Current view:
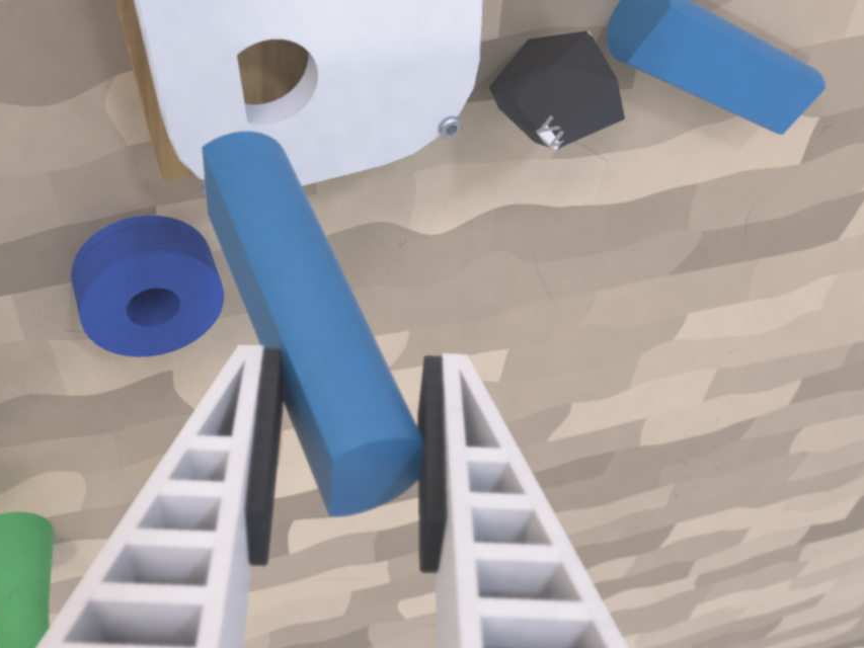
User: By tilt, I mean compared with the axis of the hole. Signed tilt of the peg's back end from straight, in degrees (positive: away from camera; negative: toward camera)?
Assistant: +4°
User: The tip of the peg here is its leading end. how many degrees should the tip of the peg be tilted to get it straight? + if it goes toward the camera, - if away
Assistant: -4°
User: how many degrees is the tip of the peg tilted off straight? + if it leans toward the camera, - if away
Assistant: +4°
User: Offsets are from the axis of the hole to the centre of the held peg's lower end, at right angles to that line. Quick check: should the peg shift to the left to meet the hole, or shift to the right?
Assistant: It should shift to the right.
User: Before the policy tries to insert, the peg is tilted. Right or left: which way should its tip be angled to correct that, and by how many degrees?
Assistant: Right, 2 degrees
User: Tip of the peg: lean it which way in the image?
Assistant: Right
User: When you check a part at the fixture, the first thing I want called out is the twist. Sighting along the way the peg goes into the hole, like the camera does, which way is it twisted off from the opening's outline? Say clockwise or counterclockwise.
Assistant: clockwise
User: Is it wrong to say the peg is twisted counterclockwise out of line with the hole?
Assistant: Yes
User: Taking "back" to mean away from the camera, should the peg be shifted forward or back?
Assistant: back
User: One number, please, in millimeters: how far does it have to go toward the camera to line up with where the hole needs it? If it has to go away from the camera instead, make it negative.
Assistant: -7 mm
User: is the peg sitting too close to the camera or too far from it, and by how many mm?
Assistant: too close to the camera, 7 mm
